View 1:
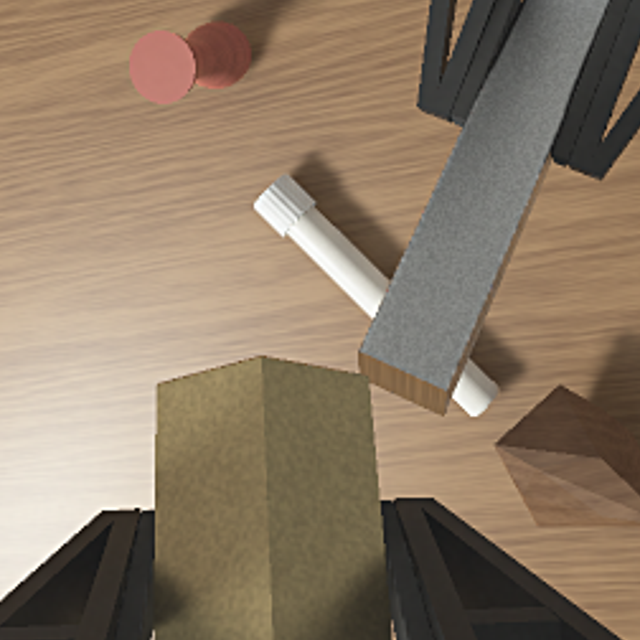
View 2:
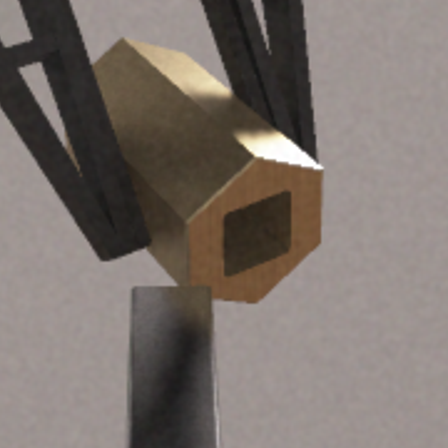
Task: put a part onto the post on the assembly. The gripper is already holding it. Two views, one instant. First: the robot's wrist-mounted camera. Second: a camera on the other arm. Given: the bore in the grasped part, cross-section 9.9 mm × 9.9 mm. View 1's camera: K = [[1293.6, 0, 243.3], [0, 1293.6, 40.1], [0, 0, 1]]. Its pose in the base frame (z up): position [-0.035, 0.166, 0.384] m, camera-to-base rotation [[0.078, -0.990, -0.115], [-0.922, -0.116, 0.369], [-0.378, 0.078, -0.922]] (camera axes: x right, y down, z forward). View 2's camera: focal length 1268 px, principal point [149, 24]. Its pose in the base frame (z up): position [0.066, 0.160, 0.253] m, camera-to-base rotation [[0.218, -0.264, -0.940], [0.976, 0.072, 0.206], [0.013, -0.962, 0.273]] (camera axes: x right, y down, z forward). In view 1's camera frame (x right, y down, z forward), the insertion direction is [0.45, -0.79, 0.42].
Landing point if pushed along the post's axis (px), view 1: [302, 320]
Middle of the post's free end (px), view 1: [401, 384]
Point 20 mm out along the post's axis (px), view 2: [170, 229]
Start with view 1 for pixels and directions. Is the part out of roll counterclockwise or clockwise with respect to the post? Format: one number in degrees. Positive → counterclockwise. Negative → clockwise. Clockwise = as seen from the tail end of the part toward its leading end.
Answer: -3.0
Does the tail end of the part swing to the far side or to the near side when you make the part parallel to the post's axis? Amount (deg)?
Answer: 10.3 degrees to the far side
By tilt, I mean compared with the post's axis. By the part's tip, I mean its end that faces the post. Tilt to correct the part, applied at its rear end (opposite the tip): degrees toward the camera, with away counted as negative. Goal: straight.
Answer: -10.3°
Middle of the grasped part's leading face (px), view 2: [257, 233]
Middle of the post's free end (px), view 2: [171, 319]
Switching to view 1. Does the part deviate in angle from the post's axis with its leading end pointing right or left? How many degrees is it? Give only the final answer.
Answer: 27.9 degrees left
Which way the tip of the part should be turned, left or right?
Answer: It should be turned to the right.
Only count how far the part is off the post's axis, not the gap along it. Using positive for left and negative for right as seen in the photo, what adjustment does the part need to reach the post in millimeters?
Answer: -11.5 mm
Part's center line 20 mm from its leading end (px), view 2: [176, 154]
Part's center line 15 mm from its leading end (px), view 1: [269, 563]
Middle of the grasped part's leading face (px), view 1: [263, 400]
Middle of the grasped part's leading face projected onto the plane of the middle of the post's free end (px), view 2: [262, 274]
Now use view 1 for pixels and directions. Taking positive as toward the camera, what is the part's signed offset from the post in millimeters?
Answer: +4.5 mm
